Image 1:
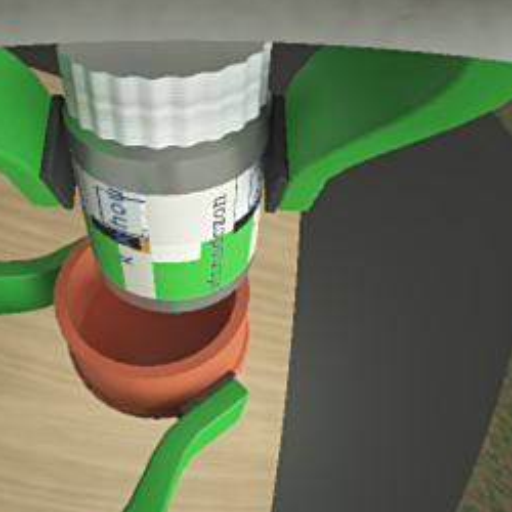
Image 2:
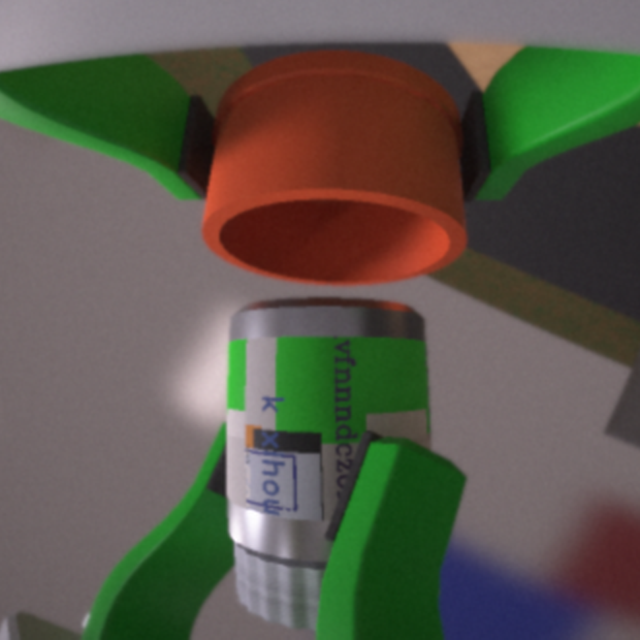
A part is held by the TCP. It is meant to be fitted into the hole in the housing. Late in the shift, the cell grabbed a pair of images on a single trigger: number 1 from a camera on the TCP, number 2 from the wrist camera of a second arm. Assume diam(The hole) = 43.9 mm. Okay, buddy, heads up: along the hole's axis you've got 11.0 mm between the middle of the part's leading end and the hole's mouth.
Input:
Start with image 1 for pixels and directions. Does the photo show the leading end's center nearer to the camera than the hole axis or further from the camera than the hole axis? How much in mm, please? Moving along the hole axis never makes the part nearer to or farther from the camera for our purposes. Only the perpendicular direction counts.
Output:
Further, 2.6 mm
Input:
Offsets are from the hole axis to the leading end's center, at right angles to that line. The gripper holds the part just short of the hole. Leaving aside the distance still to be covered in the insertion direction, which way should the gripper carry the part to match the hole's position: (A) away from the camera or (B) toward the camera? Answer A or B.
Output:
B
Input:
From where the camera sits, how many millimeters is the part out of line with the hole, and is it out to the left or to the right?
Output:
7.0 mm, to the right
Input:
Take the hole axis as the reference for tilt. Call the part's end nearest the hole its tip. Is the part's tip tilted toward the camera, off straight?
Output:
Yes.
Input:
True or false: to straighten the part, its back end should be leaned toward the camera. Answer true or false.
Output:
true
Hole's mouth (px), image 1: (150, 287)
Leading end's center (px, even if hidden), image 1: (173, 250)
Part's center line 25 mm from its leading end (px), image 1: (169, 171)
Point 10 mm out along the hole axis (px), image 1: (146, 265)
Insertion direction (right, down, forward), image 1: [0.04, 0.70, 0.71]
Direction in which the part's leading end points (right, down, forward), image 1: [0.02, 0.74, 0.67]
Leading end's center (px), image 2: (327, 314)
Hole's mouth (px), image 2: (333, 249)
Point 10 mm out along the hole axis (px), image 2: (332, 300)
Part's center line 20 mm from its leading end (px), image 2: (328, 414)
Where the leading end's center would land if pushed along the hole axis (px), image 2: (329, 262)
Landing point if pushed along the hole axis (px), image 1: (176, 275)
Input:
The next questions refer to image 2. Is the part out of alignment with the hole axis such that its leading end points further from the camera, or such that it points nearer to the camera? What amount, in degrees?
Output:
Nearer, 2.8°
